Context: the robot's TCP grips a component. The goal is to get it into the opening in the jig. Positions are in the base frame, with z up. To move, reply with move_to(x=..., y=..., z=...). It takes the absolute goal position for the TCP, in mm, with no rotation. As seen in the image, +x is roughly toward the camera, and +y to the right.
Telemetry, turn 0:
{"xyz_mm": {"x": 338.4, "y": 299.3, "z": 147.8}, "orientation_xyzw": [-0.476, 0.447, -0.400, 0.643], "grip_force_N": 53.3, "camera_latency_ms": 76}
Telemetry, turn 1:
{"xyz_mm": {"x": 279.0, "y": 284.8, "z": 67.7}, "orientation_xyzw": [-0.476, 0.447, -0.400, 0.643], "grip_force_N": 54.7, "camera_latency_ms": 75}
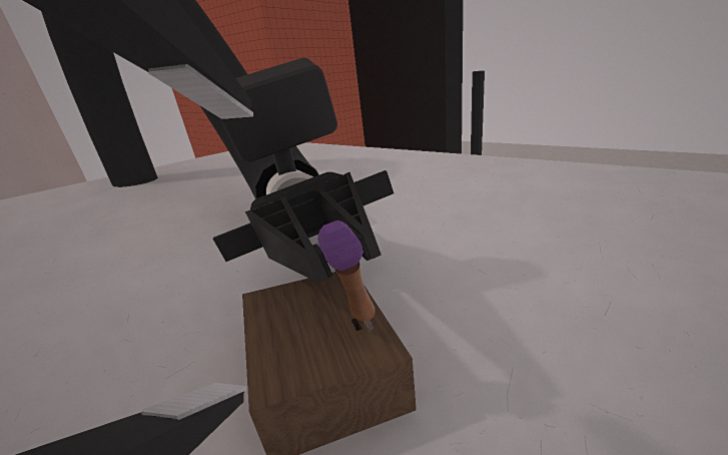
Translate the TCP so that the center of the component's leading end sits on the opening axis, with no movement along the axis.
move_to(x=273.8, y=279.6, z=67.7)
